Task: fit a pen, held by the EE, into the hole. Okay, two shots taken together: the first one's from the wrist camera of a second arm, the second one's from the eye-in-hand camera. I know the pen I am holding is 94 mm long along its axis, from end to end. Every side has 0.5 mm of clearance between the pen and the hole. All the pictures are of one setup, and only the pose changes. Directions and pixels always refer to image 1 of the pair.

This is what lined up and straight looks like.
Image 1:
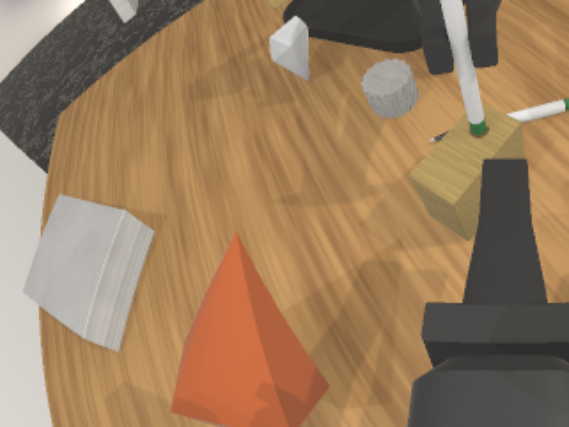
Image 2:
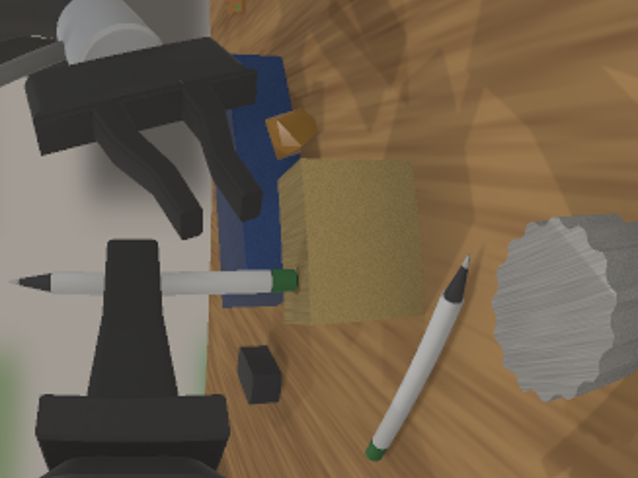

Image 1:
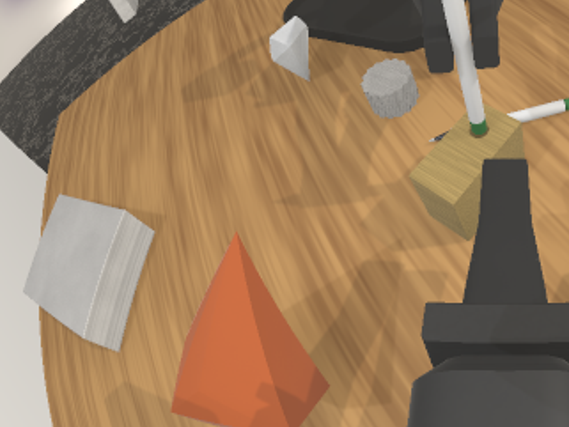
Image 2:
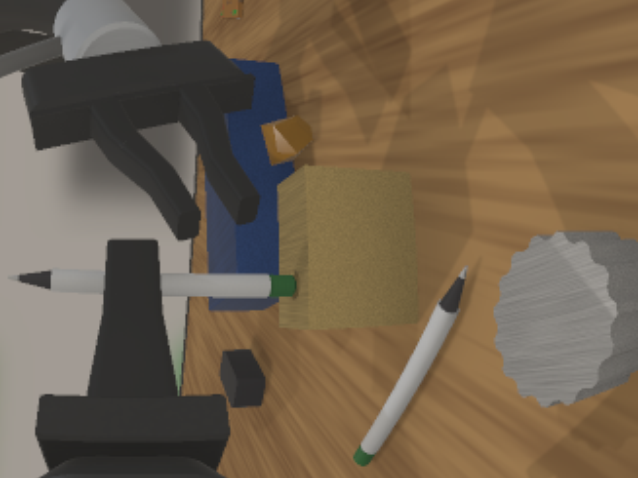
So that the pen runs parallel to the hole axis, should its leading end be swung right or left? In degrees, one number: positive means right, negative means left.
0.2
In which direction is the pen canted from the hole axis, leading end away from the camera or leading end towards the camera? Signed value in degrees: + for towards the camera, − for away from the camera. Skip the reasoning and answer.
-0.2
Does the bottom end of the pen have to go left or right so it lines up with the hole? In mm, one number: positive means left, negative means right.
0.3
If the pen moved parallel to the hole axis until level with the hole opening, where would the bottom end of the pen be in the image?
(479, 129)
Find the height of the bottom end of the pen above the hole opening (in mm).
0.2 mm

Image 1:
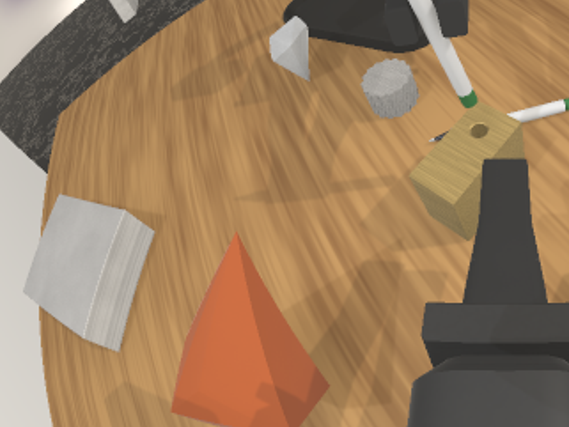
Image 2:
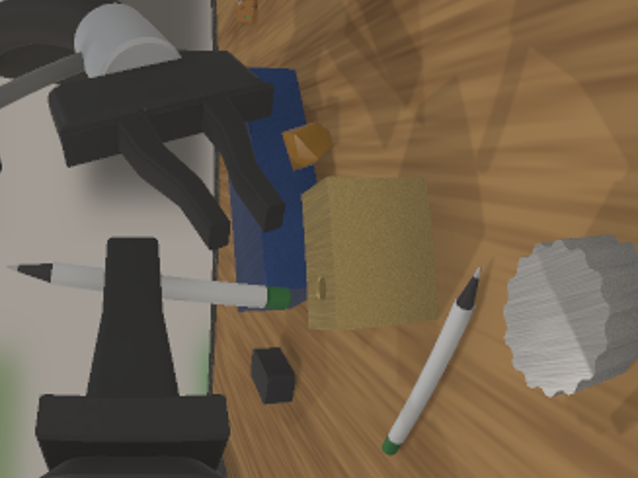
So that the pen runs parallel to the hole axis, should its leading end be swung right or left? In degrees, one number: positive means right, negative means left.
-9.5
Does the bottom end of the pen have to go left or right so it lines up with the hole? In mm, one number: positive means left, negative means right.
-1.0
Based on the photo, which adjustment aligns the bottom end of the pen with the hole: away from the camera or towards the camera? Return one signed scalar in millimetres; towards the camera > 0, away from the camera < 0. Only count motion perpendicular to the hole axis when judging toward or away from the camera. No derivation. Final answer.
5.4
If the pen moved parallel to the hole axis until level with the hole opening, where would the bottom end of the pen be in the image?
(475, 121)
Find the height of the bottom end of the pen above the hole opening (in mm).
14.3 mm
